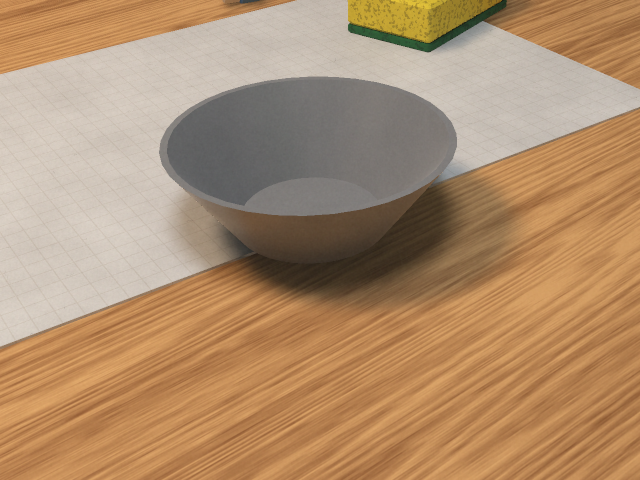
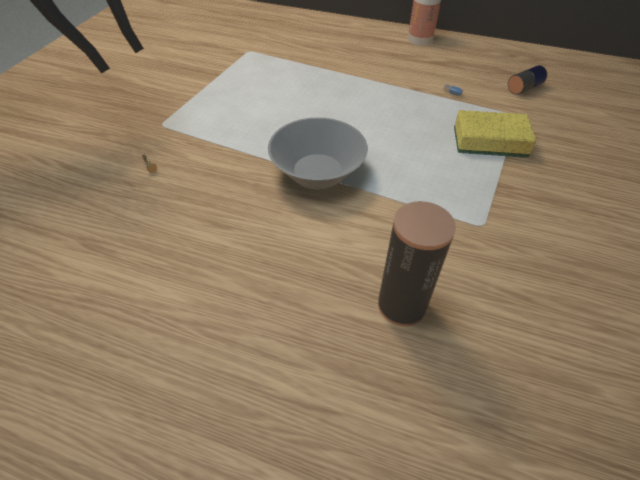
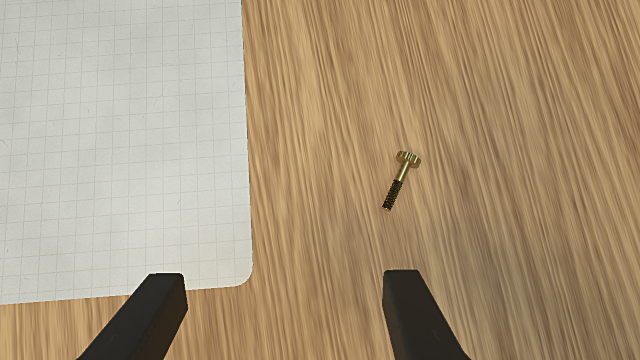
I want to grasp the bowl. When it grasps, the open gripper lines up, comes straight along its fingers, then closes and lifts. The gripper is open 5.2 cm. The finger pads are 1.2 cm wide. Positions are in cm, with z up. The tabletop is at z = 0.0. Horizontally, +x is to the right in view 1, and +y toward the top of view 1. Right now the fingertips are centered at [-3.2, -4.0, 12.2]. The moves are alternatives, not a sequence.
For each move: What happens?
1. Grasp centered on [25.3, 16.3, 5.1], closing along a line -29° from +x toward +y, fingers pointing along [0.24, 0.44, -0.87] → The fingers miss it, and close on air.
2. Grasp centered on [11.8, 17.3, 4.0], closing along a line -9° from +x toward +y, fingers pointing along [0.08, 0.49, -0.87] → It swings in the fingers, since they grip too far from its center of mass.
